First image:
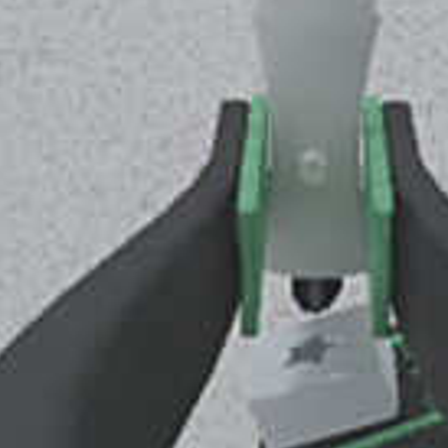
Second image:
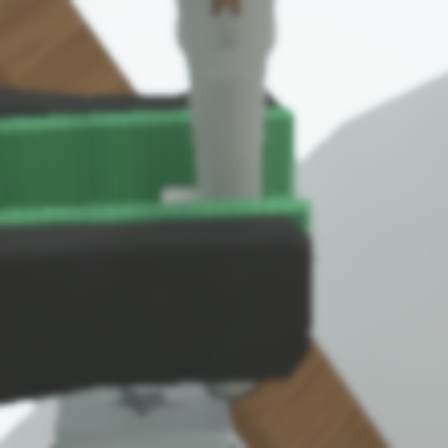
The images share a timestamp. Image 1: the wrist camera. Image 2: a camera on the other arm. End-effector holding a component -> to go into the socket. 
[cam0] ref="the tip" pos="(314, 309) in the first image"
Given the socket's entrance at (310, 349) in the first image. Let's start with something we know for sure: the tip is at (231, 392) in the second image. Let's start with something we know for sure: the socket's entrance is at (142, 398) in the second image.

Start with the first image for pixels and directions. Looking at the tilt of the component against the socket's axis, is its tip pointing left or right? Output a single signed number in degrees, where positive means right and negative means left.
-19

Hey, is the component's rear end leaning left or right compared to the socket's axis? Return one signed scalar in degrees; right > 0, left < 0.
19

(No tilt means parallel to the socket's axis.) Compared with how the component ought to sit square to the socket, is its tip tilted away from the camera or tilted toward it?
Away from the camera

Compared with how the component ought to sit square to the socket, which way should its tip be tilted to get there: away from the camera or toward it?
Toward it

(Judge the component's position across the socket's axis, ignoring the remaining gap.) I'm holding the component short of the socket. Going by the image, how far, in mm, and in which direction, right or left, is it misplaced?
2 mm, right

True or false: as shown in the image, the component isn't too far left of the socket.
True

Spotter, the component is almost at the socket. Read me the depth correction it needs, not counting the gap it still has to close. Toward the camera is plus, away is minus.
+8 mm

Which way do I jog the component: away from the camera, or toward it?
toward
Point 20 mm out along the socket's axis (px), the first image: (249, 203)
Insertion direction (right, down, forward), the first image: [0.31, 0.92, 0.24]
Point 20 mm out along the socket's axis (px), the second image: (140, 189)
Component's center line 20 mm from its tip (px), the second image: (229, 218)
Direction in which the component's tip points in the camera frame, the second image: [0.02, 0.74, 0.67]
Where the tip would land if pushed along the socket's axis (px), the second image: (231, 400)
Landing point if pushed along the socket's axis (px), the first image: (316, 314)

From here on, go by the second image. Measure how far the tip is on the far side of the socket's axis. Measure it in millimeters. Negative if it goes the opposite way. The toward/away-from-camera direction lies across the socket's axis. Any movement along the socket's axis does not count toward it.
-1

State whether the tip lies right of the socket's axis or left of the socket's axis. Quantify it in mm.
8 mm right
